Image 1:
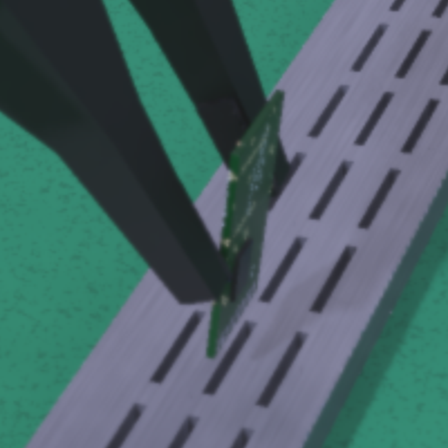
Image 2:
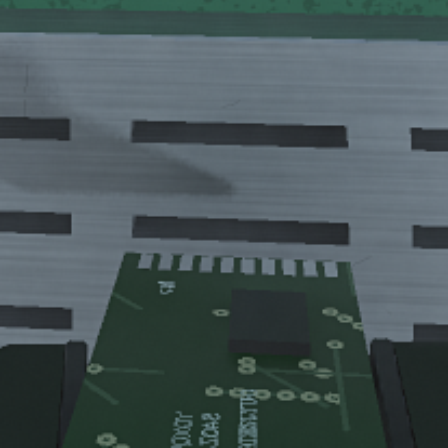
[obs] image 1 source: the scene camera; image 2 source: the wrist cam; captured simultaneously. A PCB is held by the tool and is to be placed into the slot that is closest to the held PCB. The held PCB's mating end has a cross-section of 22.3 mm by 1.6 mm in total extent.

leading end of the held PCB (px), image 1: (231, 323)
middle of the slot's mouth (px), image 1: (230, 357)
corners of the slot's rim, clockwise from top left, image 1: (245, 320), (257, 322), (213, 395), (201, 393)
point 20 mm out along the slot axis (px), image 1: (228, 267)
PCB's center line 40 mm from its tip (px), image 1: (256, 138)
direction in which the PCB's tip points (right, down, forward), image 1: [-0.05, 0.77, 0.63]
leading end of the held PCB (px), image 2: (236, 264)
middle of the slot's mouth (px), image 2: (239, 230)
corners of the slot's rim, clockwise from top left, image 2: (131, 215), (348, 223), (349, 245), (131, 237)
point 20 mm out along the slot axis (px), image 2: (237, 345)
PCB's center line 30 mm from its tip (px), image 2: (225, 435)
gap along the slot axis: 7.5 mm
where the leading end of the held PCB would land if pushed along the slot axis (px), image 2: (237, 227)
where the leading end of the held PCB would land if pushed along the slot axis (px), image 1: (232, 356)
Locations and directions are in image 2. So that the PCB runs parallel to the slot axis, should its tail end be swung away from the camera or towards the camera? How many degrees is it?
away, 6.9°
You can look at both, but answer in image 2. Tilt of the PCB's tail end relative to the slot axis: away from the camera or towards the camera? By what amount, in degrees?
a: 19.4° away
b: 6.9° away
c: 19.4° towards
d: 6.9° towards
d
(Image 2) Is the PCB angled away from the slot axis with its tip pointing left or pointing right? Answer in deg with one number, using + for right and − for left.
0.9
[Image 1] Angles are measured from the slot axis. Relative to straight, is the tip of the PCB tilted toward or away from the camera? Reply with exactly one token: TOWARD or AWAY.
AWAY
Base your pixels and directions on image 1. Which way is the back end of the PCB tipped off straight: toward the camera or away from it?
The back end is tipped toward the camera.
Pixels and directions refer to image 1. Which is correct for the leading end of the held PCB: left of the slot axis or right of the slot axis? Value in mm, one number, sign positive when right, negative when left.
0.4
